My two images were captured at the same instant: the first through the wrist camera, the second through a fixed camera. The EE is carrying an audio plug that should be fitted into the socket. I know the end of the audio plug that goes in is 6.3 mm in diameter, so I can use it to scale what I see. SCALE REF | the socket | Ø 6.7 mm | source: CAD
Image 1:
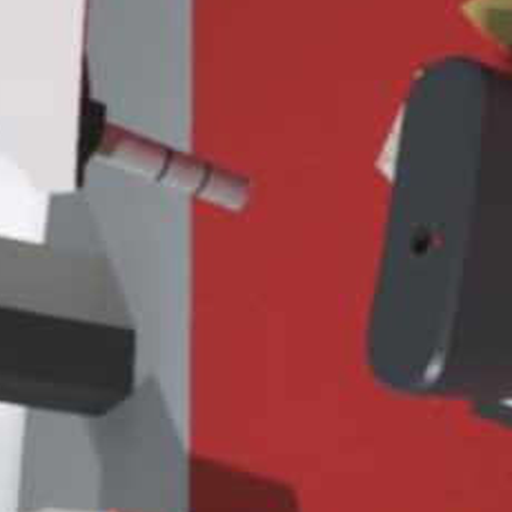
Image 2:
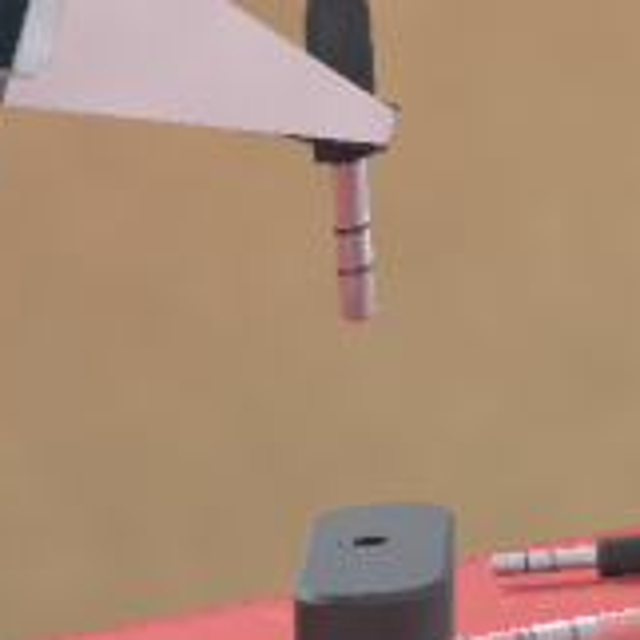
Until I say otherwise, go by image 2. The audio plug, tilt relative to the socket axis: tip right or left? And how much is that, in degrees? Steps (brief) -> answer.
Tip at (357, 317)
50 mm back along its center line: (338, 39)
If it were straight, that would be at (355, 31)
The difference has a component of 17.4 px left
At about 5.81 px/mm, that's 17.4 / 5.81 = 3.0 mm
Its tail end leans asin(3.0 / 50) = 3° that way, so its tip points right
=> right, 3°

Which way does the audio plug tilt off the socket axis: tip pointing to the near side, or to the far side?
far side
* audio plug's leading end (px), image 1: (244, 195)
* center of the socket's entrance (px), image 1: (421, 239)
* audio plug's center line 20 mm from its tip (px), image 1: (145, 156)
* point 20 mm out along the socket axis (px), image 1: (341, 223)
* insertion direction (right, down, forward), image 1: [0.93, 0.23, 0.30]
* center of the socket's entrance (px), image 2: (369, 541)
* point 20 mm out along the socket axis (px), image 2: (368, 436)
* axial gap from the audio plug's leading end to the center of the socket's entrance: 42.3 mm
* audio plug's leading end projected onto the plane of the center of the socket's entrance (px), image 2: (359, 543)
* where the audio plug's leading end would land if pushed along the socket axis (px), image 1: (427, 234)
